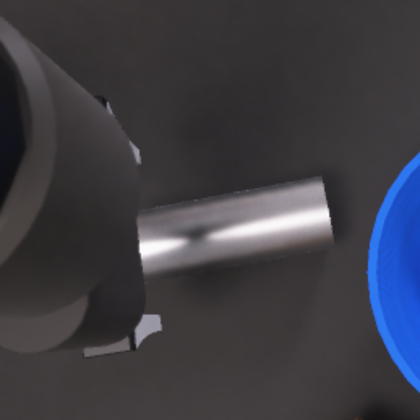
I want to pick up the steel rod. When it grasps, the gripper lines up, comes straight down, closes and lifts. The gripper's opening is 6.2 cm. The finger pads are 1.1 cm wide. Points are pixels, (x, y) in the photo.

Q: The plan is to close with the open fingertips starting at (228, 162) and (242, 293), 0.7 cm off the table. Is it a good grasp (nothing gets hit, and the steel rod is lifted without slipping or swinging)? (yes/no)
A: yes
